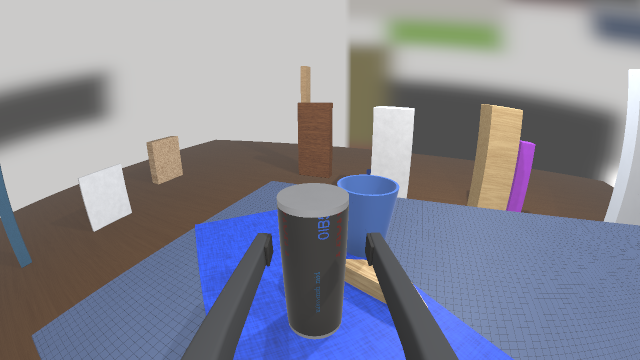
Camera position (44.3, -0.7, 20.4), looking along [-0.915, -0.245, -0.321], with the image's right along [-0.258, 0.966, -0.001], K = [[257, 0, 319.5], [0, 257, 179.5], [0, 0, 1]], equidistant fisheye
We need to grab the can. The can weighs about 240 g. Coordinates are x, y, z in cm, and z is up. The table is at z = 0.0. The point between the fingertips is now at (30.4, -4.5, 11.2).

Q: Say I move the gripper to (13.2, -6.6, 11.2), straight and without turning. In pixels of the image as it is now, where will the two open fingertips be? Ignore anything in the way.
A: (314, 169) and (362, 169)

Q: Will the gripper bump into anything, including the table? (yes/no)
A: yes

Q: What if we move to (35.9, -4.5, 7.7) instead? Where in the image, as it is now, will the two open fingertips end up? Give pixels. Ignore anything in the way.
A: (242, 335) and (348, 339)

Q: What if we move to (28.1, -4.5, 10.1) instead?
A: (286, 239) and (367, 238)
